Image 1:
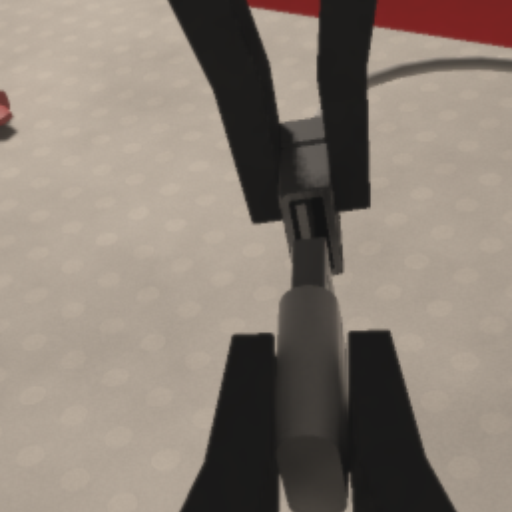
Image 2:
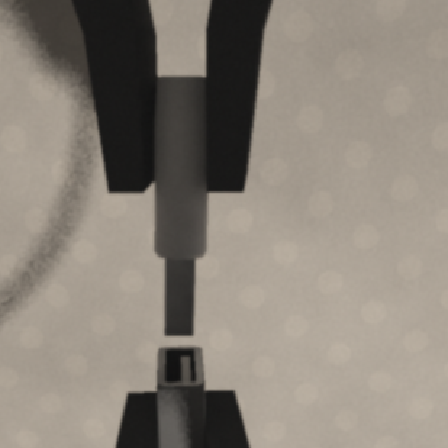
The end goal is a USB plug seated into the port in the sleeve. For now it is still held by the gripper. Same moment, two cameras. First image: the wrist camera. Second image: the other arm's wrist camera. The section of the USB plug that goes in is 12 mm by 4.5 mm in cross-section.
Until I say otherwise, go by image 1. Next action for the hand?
Tilt the USB plug's tail end 6° nearer to the camera, pivoting on its tip. Move the USB plug 2 mm nearer to the camera. Then push it straight in.

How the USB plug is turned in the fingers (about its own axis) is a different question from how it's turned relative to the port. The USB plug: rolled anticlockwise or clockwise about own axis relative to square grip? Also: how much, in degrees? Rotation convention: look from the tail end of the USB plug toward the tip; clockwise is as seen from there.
anticlockwise, 7°
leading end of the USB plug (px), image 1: [314, 271]
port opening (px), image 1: [311, 235]
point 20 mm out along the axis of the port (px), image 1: [314, 321]
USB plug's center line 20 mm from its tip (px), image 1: [313, 376]
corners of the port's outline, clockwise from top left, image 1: [287, 200], [322, 195], [334, 269], [301, 273]
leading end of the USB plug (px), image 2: [179, 325]
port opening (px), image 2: [180, 365]
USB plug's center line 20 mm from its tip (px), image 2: [181, 195]
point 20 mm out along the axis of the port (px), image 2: [177, 241]
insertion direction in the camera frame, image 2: [0.03, 0.89, 0.45]
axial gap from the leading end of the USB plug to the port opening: 6 mm
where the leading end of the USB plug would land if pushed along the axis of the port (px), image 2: [180, 359]
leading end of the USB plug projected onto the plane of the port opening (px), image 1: [314, 248]

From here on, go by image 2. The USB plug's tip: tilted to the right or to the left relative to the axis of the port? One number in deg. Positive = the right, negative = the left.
-2
